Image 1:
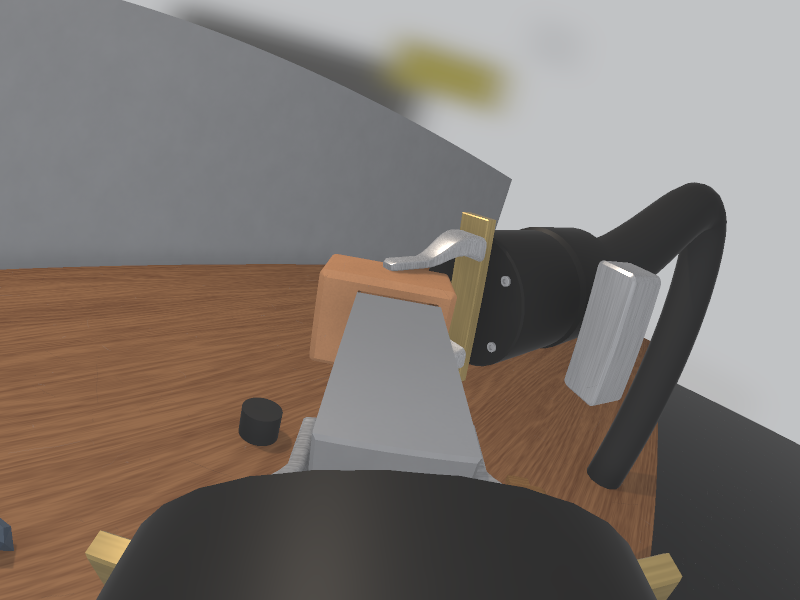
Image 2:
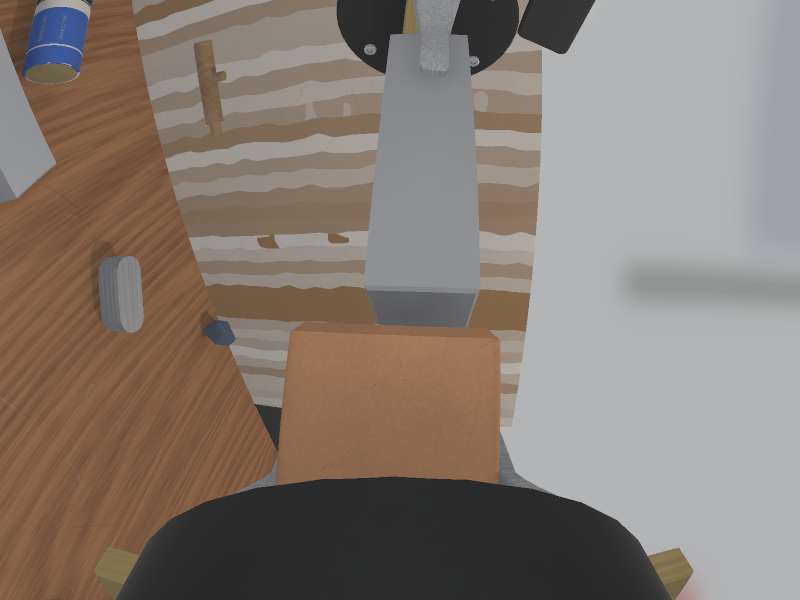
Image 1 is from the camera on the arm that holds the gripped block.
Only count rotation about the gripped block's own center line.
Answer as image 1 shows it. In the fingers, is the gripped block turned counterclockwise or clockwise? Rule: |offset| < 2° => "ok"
Clockwise
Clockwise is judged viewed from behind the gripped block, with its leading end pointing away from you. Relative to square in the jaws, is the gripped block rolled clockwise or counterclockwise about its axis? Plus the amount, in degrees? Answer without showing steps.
8° clockwise
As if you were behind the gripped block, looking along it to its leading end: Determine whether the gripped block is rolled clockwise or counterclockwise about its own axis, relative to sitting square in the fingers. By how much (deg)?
8° clockwise
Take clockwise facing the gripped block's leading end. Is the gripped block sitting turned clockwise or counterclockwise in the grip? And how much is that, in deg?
8° counterclockwise
